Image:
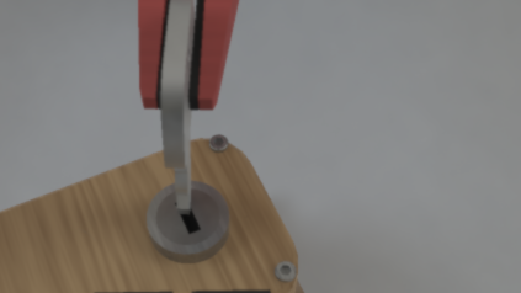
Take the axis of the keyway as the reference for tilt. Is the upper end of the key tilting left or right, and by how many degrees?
Right, 3 degrees

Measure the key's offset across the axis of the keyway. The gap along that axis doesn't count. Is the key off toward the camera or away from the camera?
away from the camera

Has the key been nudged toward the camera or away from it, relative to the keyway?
Away from it

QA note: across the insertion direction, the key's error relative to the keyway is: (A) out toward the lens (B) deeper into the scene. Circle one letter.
B

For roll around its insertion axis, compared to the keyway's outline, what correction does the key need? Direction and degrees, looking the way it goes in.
Counterclockwise 26°

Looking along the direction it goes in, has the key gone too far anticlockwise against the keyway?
No
